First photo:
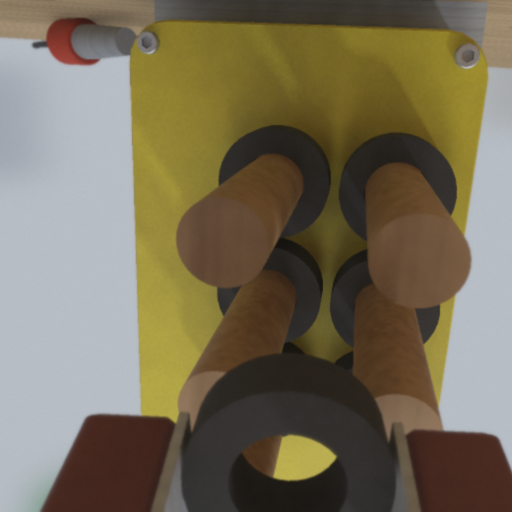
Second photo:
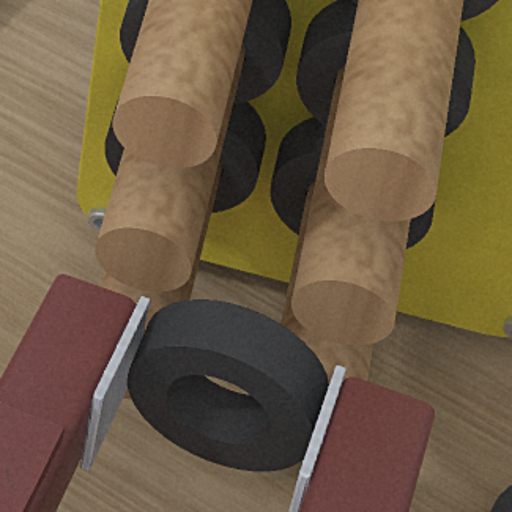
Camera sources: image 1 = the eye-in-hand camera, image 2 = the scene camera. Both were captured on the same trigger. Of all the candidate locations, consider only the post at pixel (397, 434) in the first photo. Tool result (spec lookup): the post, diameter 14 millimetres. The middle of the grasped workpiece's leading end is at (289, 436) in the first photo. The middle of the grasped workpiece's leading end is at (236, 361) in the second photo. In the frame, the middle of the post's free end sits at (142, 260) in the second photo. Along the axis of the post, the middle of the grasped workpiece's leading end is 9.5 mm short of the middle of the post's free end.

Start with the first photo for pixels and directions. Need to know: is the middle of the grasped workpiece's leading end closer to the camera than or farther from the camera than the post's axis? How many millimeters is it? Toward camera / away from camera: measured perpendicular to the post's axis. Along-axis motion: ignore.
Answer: 5.3 mm closer

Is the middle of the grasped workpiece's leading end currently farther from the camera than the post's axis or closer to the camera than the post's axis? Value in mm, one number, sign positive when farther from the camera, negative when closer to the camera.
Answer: -5.3

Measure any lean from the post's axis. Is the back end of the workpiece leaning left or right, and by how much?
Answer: Right, 6°

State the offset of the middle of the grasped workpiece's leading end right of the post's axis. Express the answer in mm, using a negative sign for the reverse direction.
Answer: -15.5

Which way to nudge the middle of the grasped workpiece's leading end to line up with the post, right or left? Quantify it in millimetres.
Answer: 15.5 mm right

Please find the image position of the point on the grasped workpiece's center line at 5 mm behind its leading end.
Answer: (288, 463)

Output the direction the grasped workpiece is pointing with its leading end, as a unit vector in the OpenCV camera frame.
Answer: [0.03, -0.25, 0.97]

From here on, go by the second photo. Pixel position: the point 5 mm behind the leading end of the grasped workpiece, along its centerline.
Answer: (225, 388)

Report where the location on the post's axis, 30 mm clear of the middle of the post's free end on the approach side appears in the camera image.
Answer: (96, 430)

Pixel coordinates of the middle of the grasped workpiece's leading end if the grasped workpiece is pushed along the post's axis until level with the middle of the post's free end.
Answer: (247, 308)

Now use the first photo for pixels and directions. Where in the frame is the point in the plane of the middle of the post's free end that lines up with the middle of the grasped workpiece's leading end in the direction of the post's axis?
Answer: (298, 395)
